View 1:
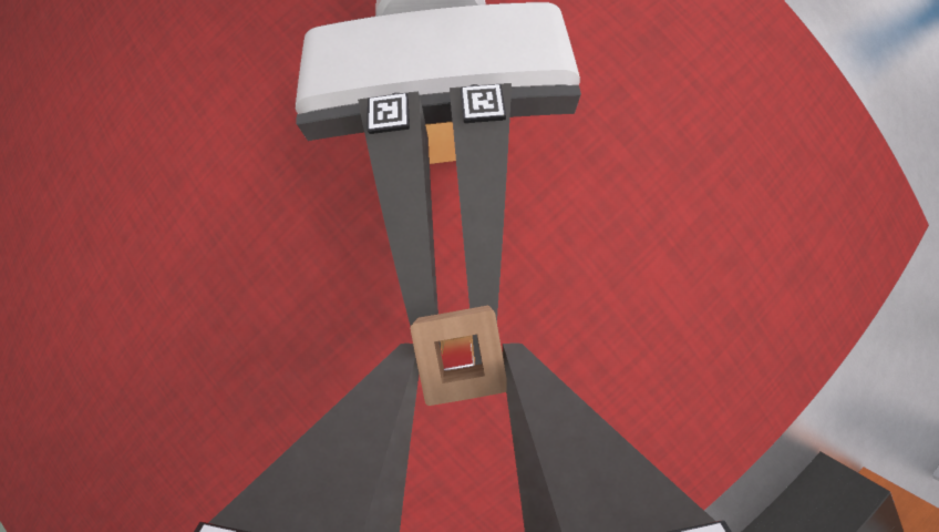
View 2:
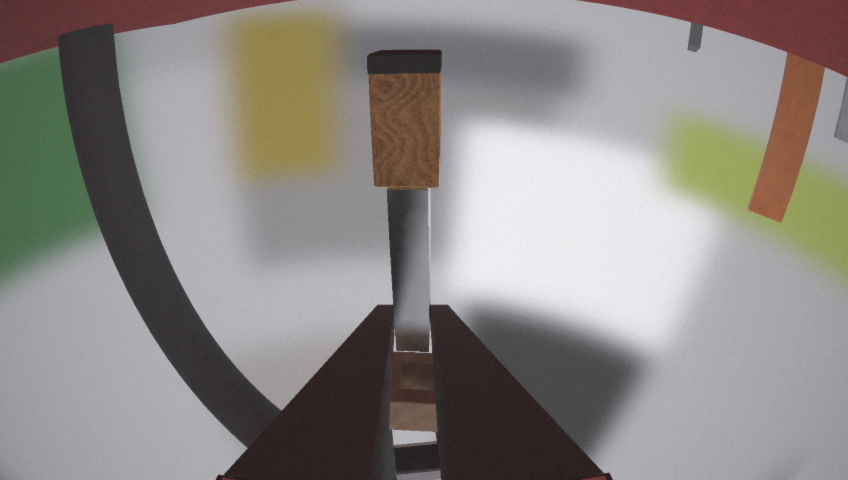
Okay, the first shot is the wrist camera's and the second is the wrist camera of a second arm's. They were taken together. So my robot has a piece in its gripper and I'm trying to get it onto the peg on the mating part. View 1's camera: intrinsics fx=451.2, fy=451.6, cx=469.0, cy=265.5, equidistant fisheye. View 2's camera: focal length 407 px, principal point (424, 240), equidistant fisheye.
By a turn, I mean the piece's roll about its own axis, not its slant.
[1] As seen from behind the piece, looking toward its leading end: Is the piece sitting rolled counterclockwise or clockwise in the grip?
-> counterclockwise
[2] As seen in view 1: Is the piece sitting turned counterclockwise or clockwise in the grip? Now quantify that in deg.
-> counterclockwise, 10°
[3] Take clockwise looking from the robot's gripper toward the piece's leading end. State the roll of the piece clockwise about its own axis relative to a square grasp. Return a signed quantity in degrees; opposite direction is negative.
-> -10
